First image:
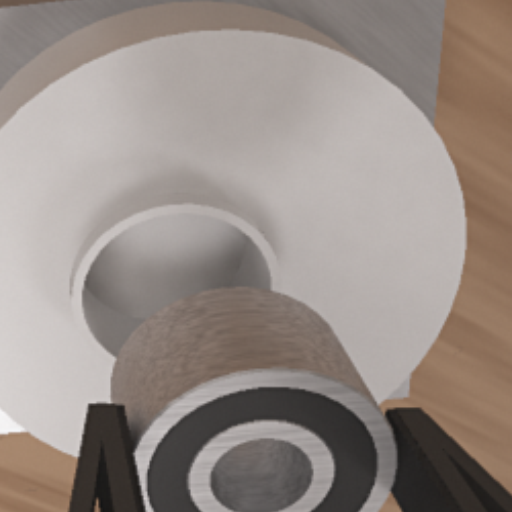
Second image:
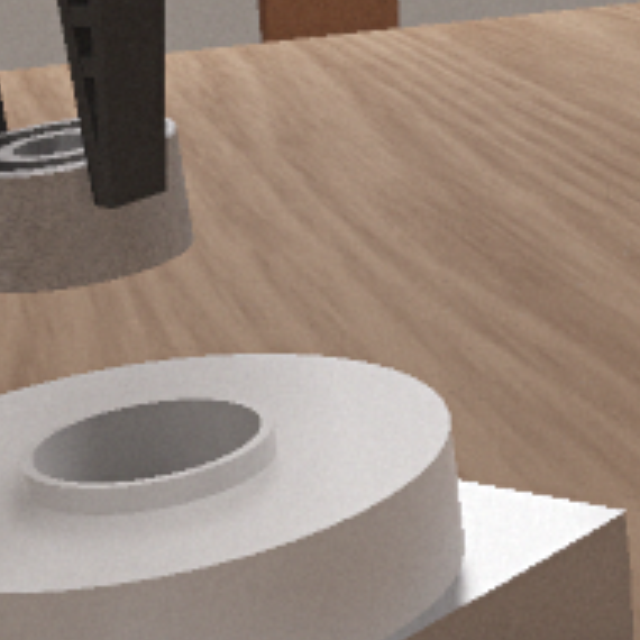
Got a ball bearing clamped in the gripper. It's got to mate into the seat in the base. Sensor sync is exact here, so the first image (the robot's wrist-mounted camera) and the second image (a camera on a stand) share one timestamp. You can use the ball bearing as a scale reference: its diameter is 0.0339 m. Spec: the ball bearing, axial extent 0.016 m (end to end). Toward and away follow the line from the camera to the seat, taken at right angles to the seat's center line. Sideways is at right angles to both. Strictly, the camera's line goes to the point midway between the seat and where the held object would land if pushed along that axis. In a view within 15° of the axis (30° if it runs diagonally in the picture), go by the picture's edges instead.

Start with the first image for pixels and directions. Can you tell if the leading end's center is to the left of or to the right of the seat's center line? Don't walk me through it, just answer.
Right
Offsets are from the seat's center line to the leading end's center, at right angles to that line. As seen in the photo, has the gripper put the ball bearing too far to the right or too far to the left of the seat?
It has put it too far to the right.
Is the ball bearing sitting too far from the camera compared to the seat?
No
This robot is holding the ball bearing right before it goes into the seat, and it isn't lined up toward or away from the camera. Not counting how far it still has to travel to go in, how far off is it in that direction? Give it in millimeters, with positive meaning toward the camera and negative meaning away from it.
+5.2 mm
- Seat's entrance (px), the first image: (176, 296)
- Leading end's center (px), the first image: (226, 385)
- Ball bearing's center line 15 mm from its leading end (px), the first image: (257, 468)
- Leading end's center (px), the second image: (76, 256)
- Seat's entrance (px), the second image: (145, 439)
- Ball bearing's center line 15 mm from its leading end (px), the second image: (59, 154)
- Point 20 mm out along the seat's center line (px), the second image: (123, 311)
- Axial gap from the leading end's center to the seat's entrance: 29.9 mm
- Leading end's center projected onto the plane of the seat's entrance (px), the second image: (111, 451)
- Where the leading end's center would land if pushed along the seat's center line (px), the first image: (182, 269)
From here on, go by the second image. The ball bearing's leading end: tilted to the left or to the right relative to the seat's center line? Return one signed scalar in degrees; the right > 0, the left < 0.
-1
